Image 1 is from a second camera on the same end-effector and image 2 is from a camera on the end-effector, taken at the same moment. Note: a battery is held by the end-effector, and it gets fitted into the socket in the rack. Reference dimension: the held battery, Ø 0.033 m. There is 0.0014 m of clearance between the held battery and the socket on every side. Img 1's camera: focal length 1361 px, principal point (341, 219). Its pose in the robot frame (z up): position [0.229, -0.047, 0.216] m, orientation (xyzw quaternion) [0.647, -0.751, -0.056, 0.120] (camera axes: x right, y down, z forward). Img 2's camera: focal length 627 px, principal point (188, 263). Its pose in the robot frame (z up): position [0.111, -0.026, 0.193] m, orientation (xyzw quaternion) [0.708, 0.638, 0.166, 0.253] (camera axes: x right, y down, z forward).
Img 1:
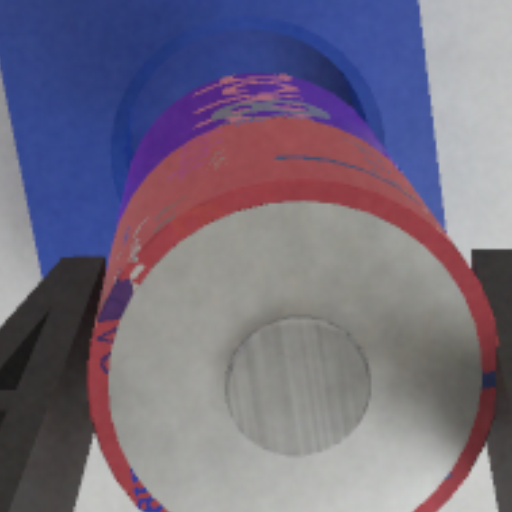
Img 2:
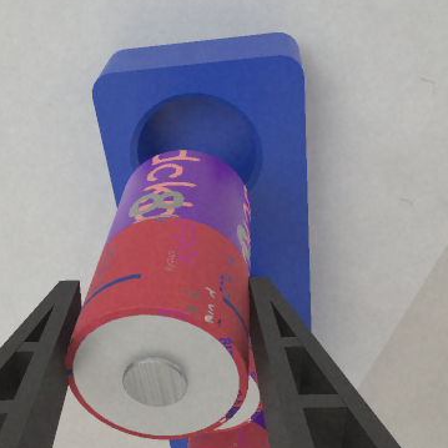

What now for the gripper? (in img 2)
It's lined up and straight, so guide it straight in.

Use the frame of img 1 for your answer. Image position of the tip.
(260, 206)

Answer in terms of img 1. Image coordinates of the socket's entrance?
(249, 154)

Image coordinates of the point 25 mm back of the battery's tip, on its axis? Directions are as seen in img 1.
(271, 261)

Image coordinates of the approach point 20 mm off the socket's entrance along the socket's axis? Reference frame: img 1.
(255, 184)

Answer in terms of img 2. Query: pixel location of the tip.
(186, 208)

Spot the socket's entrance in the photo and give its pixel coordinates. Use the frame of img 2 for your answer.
(195, 157)

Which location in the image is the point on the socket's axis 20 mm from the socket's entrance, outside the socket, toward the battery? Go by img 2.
(190, 189)

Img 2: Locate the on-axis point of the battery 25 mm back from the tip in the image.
(176, 264)

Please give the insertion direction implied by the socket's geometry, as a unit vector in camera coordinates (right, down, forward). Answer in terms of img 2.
[0.09, -0.57, 0.82]

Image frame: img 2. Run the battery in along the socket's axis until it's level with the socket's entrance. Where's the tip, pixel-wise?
(195, 156)

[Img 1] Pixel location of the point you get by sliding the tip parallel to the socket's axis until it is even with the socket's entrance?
(249, 157)
